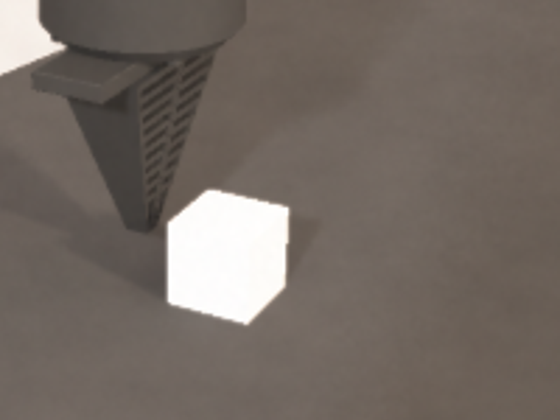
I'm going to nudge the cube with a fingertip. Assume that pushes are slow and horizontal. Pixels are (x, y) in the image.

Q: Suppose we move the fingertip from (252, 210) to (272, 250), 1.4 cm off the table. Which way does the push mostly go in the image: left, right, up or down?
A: down

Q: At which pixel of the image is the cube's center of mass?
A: (227, 255)

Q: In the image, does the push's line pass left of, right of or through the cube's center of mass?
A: Right of it

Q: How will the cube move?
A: It slides, and turns clockwise by about 20° (seen from above).
